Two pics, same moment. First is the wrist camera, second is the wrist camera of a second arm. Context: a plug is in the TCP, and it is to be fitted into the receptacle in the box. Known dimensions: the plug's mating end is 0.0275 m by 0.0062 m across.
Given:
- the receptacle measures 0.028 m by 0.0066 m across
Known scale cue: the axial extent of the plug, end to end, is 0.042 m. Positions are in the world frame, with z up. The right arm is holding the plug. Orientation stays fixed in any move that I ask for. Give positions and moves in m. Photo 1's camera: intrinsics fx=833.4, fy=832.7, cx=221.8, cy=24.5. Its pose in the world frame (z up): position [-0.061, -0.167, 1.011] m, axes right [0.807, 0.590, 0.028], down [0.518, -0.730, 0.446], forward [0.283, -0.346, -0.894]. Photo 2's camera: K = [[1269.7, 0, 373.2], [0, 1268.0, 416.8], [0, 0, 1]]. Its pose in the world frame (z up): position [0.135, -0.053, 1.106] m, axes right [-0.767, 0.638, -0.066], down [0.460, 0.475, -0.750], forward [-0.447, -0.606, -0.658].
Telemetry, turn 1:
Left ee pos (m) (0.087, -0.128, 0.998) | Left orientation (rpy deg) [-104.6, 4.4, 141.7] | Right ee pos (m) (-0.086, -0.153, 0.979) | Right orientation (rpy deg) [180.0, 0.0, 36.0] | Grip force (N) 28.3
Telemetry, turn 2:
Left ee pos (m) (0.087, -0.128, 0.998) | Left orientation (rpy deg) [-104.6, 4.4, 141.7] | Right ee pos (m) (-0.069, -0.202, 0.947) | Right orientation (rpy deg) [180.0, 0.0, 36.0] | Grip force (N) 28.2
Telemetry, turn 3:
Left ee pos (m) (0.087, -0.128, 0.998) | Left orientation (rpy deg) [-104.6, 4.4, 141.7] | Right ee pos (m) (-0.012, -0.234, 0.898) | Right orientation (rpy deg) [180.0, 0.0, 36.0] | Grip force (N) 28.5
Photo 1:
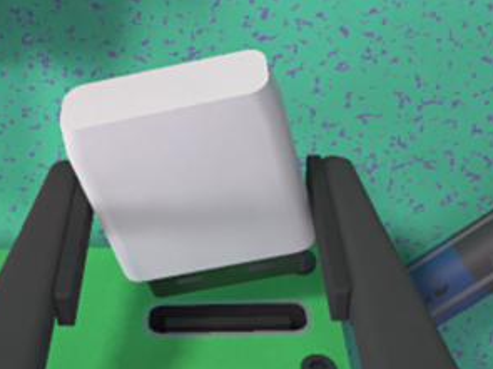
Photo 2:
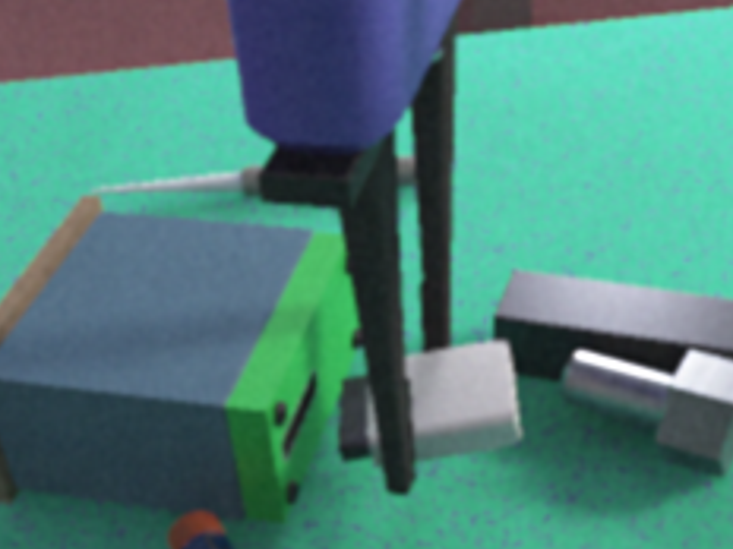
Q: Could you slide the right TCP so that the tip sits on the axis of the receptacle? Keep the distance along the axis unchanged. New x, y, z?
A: (-0.012, -0.234, 0.898)
